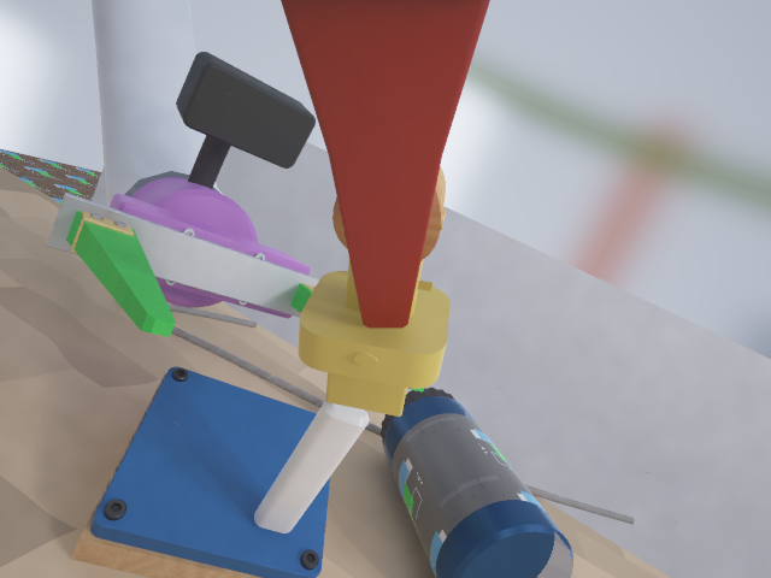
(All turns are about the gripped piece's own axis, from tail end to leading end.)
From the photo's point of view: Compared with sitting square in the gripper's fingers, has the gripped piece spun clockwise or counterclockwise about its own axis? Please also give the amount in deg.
clockwise, 9°
